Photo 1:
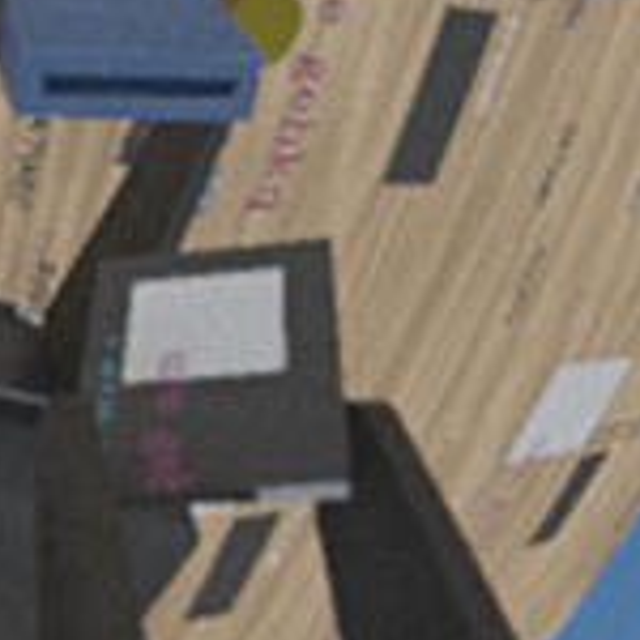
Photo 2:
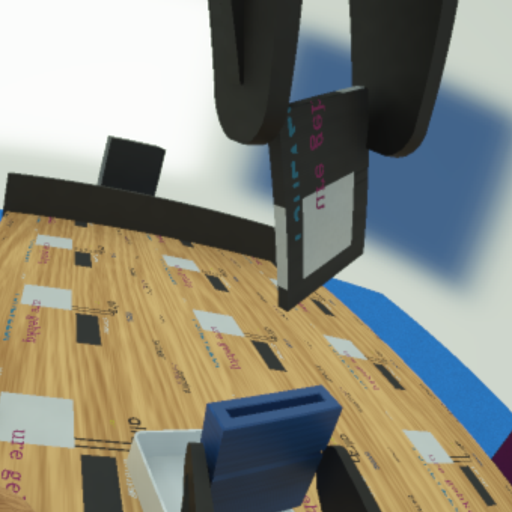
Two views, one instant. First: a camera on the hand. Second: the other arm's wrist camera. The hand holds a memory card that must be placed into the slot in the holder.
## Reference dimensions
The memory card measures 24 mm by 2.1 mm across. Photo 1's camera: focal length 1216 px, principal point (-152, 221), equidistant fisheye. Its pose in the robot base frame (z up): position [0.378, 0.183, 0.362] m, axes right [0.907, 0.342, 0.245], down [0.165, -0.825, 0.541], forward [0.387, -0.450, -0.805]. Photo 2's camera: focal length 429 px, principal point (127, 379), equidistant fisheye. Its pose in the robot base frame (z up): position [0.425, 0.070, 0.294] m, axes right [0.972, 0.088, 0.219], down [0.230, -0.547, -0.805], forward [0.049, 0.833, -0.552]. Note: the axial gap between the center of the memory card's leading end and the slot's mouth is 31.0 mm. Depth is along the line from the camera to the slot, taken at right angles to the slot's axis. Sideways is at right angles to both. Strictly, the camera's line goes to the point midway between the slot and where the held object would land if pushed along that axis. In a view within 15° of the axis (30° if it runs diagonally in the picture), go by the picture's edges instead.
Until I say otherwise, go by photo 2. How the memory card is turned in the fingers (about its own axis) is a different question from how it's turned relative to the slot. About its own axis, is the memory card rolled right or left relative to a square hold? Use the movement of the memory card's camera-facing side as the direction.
Right
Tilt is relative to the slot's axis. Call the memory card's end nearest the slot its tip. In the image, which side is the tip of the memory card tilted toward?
Right
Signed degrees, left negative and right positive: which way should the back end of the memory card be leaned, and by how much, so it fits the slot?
+8°
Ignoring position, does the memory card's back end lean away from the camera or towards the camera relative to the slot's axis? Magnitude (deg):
16 deg towards
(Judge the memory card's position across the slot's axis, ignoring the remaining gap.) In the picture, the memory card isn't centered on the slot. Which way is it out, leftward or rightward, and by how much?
Rightward, 2.7 mm
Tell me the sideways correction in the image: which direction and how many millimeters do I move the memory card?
Left, 2.7 mm
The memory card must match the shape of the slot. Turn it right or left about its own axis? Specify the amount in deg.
20 deg left
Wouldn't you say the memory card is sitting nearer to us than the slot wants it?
Yes
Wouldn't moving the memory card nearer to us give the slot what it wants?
No
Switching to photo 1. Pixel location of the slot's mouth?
(142, 87)
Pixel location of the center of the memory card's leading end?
(215, 255)
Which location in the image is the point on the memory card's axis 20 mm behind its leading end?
(210, 396)
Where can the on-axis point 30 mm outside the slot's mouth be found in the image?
(217, 218)
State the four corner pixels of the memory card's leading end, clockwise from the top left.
(99, 259), (331, 234), (333, 251), (103, 274)
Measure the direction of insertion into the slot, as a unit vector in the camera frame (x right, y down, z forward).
[-0.05, -0.53, 0.85]
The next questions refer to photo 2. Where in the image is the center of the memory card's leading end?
(324, 278)
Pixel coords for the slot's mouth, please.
(278, 404)
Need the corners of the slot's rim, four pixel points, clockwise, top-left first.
(226, 409), (319, 393), (325, 400), (231, 417)
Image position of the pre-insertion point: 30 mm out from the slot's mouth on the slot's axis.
(310, 275)
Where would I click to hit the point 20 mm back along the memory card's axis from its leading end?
(326, 172)
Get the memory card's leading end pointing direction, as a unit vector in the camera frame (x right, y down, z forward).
[0.24, 0.67, 0.70]
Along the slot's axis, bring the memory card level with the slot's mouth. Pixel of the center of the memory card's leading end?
(288, 415)
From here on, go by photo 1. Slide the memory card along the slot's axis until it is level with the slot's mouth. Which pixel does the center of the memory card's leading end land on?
(140, 115)
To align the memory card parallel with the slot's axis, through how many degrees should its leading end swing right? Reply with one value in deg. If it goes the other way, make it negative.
-18
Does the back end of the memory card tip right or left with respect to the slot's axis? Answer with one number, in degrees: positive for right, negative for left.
-18
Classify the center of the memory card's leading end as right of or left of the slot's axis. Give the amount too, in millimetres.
1.9 mm left
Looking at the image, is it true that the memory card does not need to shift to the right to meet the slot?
No
